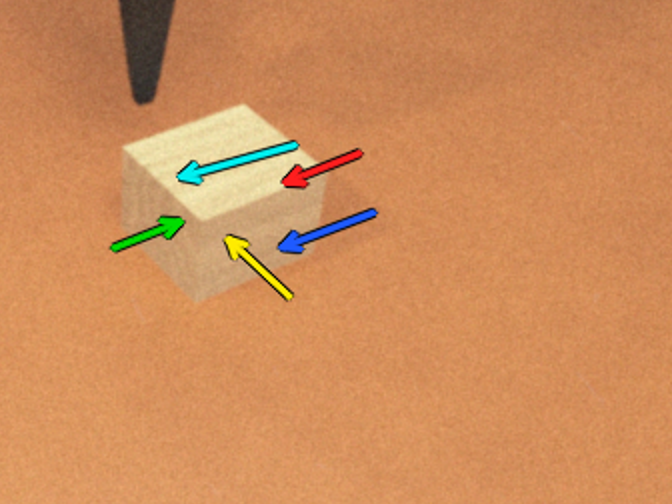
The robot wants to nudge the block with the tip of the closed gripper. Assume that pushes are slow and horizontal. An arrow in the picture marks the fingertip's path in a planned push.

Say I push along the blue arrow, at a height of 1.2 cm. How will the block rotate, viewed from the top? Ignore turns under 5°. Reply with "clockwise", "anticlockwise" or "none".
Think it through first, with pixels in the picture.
The push goes from (373, 212) to (282, 247).
In the picture, it goes mostly left.
The center of mass is at (220, 200). Projected to the push's height, it's at (218, 218).
The push's line passes below the center of mass.
Pushing left, below the center of mass, turns it clockwise.
Answer: clockwise
